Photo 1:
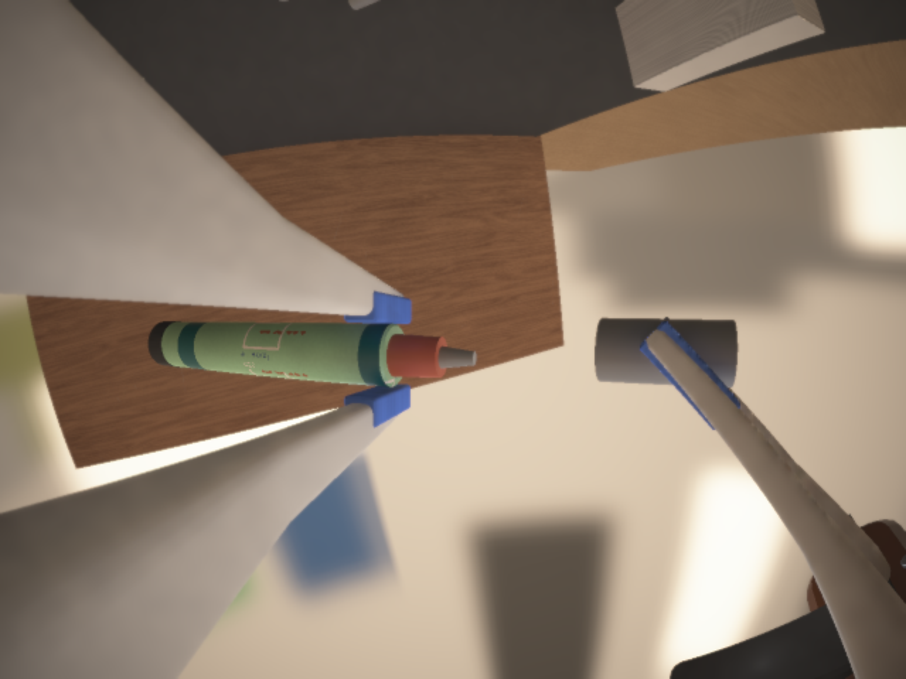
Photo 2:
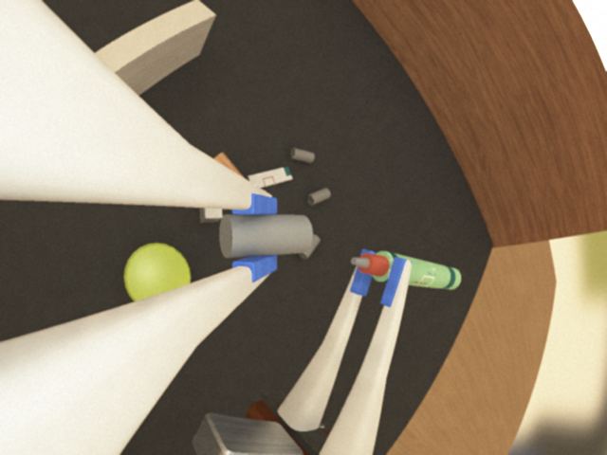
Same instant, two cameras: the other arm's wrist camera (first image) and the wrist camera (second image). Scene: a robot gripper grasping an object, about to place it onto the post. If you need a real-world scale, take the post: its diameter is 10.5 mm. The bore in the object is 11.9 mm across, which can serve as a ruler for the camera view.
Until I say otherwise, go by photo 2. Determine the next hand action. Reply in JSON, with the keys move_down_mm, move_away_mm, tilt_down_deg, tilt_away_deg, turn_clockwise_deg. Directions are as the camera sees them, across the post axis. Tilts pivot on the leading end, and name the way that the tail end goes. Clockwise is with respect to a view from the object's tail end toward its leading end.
{"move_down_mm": 6.3, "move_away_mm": -2.3, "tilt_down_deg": -13, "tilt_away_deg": 0, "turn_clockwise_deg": 0}
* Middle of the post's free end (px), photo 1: (474, 358)
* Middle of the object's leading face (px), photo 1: (600, 349)
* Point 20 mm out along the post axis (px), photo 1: (562, 361)
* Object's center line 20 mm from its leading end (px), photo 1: (685, 352)
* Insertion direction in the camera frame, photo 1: [-0.96, -0.02, 0.28]
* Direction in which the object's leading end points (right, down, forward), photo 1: [-0.87, -0.02, 0.49]
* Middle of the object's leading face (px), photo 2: (302, 233)
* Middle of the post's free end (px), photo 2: (353, 260)
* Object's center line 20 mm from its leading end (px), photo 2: (255, 235)
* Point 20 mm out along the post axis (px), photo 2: (319, 254)
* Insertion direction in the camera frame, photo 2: [0.80, 0.22, 0.56]
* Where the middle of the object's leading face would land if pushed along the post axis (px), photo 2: (353, 246)
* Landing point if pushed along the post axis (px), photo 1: (480, 346)

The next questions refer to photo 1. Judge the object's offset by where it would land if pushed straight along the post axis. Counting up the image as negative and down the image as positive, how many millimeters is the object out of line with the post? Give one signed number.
-2.8 mm

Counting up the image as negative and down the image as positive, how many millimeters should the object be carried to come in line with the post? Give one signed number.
+2.8 mm
